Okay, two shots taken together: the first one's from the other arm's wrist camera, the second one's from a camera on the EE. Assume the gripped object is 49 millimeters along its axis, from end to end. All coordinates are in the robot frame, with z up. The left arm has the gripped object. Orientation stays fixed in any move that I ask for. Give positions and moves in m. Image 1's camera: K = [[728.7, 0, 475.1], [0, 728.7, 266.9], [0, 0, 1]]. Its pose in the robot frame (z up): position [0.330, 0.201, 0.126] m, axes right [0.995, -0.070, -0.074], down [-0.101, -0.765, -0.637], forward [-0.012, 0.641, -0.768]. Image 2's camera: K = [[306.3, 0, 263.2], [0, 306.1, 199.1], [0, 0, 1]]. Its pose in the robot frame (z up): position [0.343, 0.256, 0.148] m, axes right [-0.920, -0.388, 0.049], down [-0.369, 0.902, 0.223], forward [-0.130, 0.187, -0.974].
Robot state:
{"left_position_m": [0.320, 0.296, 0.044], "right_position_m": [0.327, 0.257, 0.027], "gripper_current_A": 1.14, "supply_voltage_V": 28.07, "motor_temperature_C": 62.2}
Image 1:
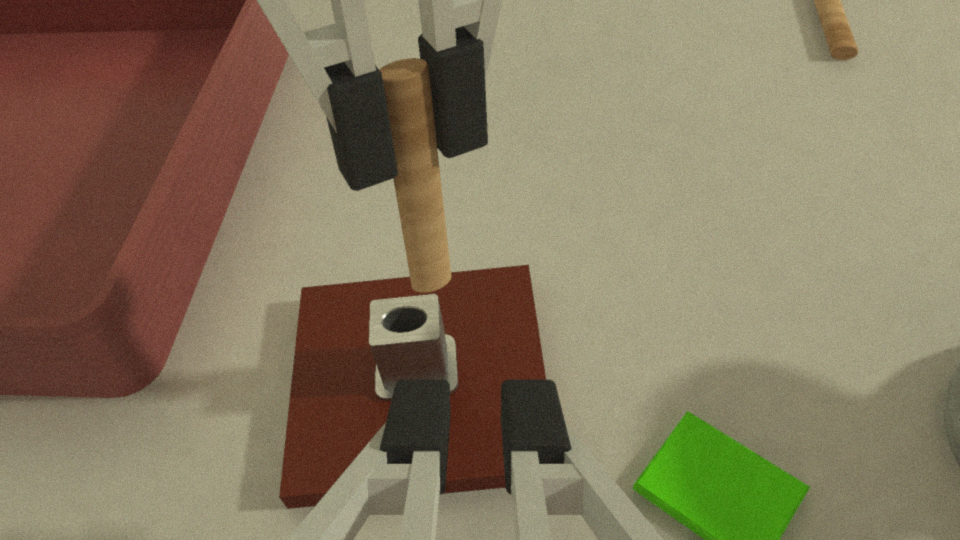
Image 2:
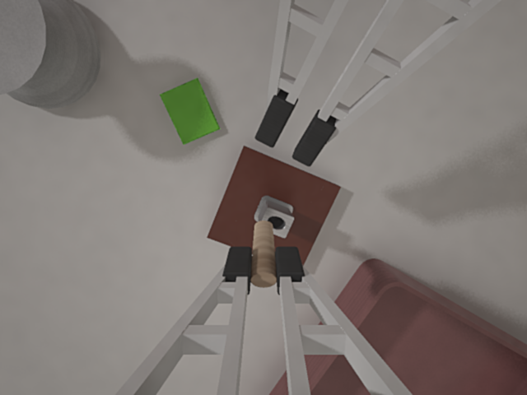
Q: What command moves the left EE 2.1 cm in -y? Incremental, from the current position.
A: [0.000, -0.021, 0.000]
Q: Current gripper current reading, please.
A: 1.14 A
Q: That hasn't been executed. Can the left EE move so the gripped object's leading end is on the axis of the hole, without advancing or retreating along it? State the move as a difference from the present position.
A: [-0.007, -0.001, 0.000]
